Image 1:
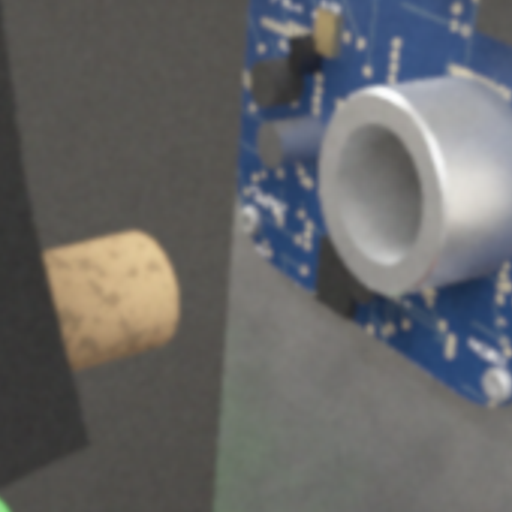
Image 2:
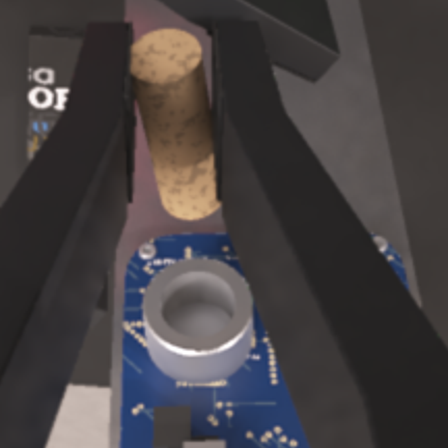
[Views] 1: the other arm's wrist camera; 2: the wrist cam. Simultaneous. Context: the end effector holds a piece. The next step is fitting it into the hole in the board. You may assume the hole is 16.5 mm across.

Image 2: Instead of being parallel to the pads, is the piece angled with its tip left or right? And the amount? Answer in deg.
8 degrees right
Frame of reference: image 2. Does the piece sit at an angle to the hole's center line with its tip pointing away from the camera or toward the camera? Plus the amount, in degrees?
1 degree away
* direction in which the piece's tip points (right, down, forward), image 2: [0.14, 0.66, 0.74]
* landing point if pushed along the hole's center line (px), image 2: (196, 280)
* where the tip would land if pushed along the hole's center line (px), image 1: (372, 240)
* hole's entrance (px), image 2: (197, 303)
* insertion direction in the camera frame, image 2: [0.05, 0.68, 0.74]
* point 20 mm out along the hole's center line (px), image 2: (195, 251)
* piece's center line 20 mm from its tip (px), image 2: (179, 128)
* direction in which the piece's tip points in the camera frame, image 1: [0.77, -0.28, 0.58]
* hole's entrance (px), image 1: (378, 194)
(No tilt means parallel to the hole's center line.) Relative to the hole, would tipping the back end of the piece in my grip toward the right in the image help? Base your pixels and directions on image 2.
Yes
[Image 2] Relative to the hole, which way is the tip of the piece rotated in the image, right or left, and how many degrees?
Right, 6 degrees
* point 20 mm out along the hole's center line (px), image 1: (236, 221)
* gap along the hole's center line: 31.8 mm
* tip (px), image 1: (143, 290)
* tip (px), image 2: (192, 192)
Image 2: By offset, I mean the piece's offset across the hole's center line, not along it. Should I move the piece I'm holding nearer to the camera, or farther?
I should move it nearer.
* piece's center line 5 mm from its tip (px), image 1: (105, 299)
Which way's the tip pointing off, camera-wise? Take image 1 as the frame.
Away from the camera.
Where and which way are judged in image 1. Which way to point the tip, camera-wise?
Toward the camera.
